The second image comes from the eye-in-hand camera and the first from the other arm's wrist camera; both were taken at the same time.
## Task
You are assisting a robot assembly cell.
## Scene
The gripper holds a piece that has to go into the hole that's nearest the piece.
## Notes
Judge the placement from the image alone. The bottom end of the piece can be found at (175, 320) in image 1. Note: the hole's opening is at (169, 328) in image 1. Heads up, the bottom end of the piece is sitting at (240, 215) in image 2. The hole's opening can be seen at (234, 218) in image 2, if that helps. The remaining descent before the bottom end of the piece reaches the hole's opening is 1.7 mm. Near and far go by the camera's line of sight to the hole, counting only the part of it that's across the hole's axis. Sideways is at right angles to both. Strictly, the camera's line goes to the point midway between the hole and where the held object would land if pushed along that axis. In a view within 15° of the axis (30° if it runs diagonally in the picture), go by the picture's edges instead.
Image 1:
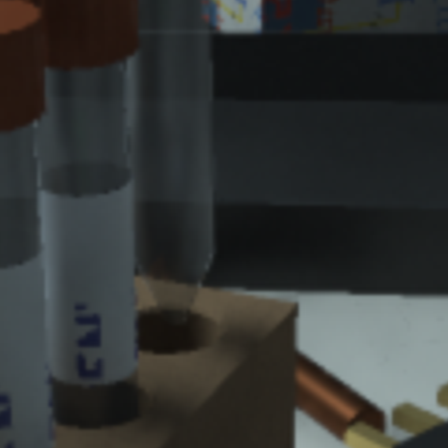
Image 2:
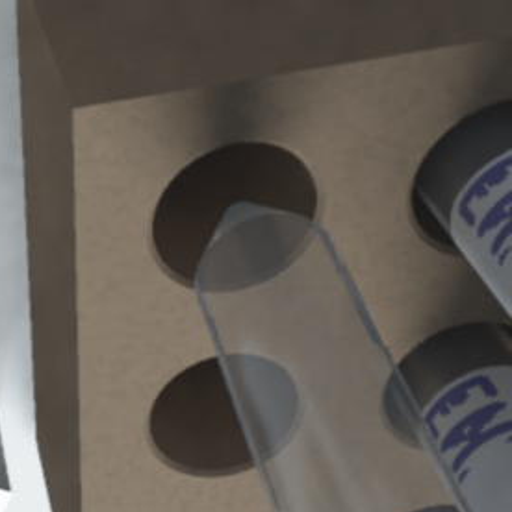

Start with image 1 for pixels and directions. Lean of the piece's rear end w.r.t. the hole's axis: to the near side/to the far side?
far side
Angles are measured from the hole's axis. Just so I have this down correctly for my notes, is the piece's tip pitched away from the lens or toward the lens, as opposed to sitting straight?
Toward
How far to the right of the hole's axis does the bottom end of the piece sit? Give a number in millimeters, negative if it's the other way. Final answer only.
1.0
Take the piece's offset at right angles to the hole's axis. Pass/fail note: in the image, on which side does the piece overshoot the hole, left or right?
Right
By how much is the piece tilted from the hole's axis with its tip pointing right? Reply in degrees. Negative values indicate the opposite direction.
1
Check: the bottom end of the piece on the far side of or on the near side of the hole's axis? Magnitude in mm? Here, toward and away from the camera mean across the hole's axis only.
0.6 mm to the near side
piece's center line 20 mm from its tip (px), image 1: (171, 192)
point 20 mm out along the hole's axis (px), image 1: (166, 204)
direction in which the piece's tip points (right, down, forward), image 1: [0.08, 0.85, 0.52]
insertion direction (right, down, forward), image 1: [0.07, 0.83, 0.55]
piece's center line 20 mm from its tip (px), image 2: (286, 322)
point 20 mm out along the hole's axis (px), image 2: (286, 318)
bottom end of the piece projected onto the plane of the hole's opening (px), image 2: (236, 208)
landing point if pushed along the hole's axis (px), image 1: (175, 330)
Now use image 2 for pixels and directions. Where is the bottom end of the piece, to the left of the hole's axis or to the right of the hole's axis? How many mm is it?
0.6 mm right
